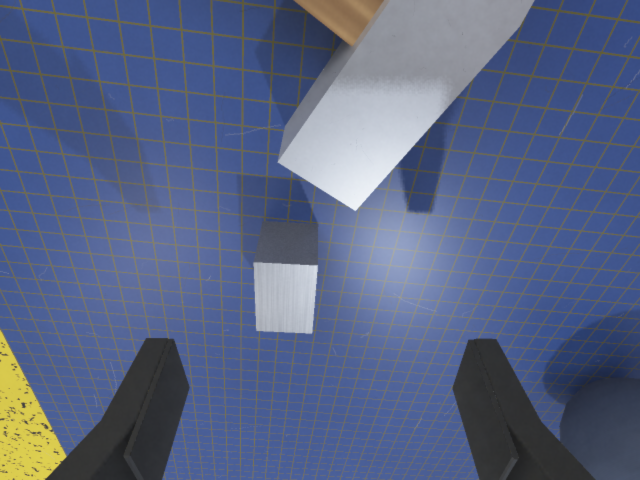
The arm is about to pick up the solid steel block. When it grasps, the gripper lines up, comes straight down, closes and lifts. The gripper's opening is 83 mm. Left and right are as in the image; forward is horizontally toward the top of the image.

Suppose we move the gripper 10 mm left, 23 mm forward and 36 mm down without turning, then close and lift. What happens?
It's held firmly, and lifts cleanly.
